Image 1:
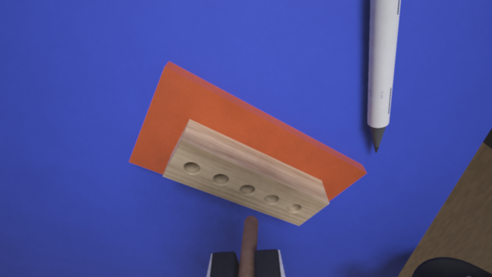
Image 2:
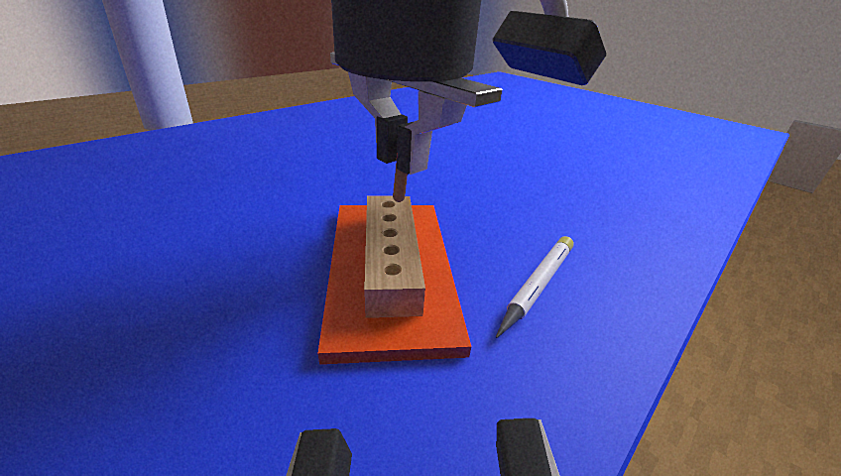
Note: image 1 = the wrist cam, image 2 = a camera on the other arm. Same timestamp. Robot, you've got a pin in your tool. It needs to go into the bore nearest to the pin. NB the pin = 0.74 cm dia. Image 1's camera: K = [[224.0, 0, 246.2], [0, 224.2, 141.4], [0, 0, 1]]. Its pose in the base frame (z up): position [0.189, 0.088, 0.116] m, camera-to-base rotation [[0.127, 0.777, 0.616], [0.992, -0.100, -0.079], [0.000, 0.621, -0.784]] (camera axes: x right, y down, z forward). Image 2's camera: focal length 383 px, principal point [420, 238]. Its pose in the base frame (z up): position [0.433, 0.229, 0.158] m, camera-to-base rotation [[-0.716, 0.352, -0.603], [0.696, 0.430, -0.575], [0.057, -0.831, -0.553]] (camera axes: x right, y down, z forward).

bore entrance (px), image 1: [247, 190]
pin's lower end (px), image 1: [251, 217]
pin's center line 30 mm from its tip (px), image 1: [246, 273]
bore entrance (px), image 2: [389, 232]
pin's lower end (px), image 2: [398, 201]
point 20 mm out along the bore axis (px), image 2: [390, 204]
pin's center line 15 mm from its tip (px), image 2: [400, 177]
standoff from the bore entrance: 22.0 mm
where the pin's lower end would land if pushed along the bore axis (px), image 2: [397, 232]
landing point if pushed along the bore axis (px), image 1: [251, 185]
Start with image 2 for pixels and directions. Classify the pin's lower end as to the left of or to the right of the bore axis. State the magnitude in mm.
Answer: right, 4.8 mm
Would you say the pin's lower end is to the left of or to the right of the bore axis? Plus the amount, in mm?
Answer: right, 4.8 mm
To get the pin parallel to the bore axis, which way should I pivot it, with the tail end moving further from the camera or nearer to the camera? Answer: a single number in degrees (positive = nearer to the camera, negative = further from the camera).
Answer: 9
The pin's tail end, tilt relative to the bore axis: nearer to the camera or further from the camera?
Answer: further
